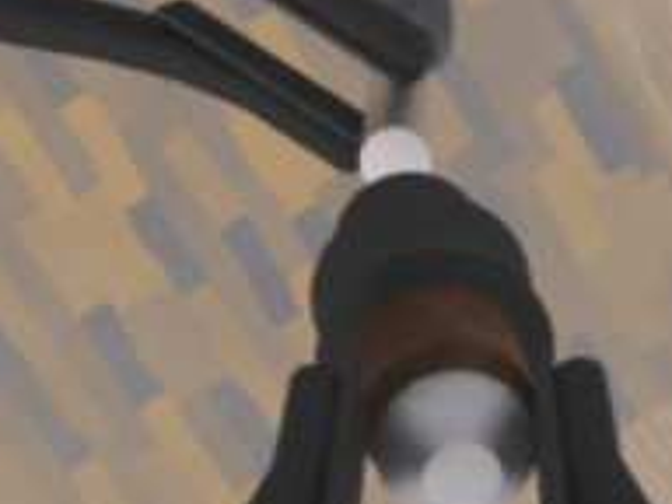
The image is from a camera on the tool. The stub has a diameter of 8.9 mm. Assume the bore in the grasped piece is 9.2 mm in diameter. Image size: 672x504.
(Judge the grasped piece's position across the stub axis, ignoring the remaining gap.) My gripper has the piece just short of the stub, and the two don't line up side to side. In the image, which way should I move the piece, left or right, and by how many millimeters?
Left, 2.0 mm
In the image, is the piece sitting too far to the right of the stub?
Yes
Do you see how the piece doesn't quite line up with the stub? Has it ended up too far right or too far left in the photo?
It's ended up too far right.
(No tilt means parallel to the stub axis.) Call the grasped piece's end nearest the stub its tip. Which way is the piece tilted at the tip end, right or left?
Left
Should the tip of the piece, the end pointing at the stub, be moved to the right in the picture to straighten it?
Yes
